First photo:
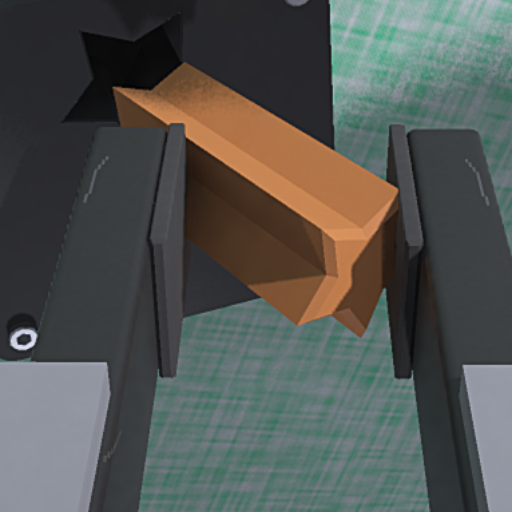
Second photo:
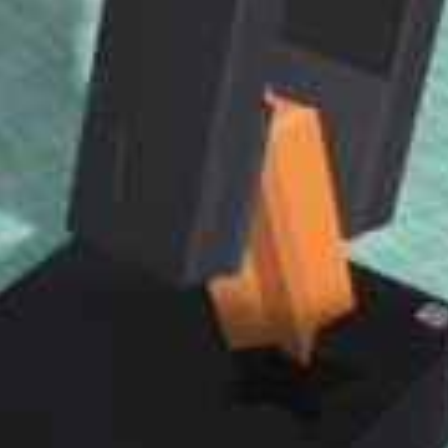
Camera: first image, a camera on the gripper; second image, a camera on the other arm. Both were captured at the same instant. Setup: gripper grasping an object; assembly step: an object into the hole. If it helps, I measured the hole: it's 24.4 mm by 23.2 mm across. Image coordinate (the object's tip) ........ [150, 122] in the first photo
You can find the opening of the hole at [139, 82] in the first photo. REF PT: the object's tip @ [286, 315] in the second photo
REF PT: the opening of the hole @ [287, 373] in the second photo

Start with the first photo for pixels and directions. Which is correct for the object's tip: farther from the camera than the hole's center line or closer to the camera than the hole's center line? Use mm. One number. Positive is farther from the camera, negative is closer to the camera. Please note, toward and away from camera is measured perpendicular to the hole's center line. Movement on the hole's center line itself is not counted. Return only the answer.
0.9
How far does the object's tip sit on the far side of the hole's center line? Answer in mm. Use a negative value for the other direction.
0.9
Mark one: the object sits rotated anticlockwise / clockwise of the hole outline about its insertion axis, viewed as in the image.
clockwise
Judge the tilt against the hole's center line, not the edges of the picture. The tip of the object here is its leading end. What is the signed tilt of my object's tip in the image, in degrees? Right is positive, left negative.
-20°
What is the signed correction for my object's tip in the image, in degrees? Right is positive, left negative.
20°
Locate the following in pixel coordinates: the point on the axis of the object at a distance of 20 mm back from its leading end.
[230, 178]
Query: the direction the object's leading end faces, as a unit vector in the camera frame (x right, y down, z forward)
[-0.63, -0.33, 0.71]
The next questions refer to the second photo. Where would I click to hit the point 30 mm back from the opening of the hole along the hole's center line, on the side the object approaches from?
[296, 211]
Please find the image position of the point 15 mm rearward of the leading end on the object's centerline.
[271, 257]
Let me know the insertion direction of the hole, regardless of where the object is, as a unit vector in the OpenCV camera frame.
[0.02, 0.80, 0.60]
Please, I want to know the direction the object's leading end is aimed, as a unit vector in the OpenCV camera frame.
[0.22, 0.57, 0.79]
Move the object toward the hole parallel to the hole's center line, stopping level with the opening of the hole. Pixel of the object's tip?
[283, 368]
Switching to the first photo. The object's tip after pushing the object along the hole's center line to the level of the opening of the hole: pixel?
[136, 89]
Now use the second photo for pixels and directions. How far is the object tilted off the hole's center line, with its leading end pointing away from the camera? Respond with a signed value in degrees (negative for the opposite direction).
18
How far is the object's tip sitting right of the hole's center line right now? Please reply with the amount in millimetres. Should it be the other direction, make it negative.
-0.6
